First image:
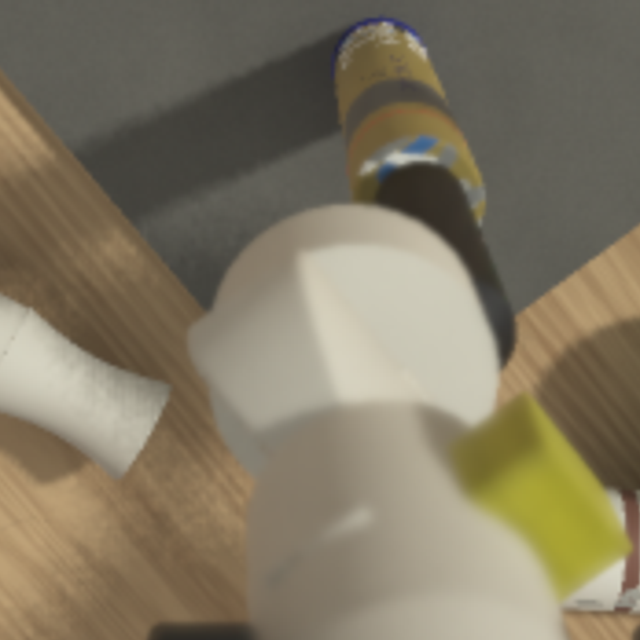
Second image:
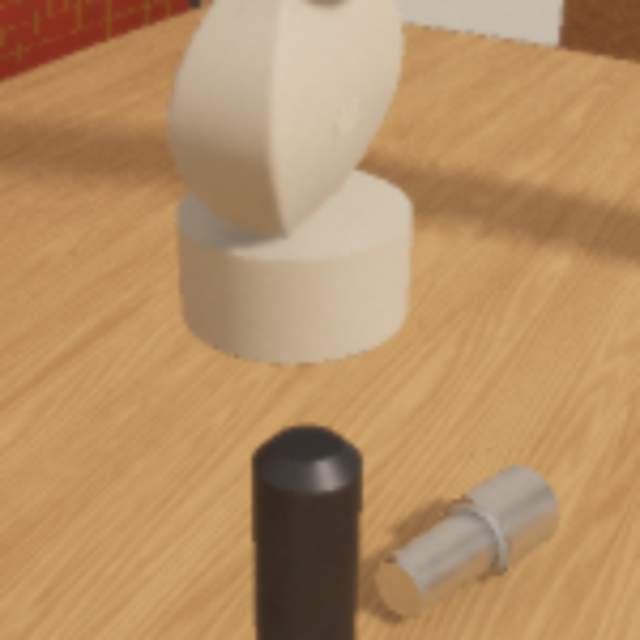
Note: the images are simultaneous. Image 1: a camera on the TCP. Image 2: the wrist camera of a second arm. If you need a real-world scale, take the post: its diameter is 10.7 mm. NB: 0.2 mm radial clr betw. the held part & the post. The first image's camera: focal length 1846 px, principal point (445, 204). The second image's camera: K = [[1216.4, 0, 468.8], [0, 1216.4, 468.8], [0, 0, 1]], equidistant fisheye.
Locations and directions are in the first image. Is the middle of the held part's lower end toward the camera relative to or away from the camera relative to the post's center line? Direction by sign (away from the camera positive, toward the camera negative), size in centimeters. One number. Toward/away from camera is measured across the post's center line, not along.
-0.58
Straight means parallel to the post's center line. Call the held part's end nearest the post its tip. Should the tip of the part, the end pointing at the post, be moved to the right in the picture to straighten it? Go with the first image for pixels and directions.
Yes
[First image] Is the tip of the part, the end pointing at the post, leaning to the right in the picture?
No
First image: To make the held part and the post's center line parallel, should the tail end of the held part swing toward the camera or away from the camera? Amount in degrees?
Toward, 3 deg
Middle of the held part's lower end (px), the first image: (345, 332)
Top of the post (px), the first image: (459, 341)
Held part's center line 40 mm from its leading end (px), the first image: (390, 561)
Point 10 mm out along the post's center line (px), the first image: (470, 380)
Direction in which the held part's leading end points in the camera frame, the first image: [-0.12, -0.29, 0.95]
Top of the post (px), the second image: (307, 442)
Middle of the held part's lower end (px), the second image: (294, 307)
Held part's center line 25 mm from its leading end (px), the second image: (295, 62)
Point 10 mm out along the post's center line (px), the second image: (309, 348)
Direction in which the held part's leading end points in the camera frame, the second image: [-0.07, 0.80, 0.59]
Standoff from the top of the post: 0.88 cm
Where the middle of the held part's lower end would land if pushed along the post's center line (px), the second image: (293, 386)
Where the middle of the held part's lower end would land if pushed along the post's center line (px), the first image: (342, 300)
